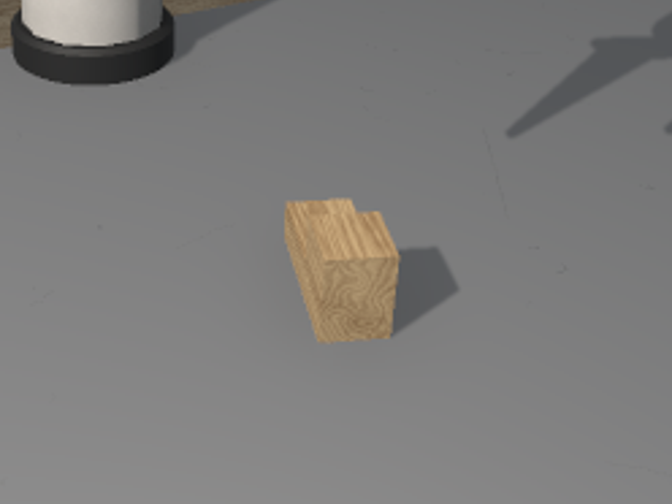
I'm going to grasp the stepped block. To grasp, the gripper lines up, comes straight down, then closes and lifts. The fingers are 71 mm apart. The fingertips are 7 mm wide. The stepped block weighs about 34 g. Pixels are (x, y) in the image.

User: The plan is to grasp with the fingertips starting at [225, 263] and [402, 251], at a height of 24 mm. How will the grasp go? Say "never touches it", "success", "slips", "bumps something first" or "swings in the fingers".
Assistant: success
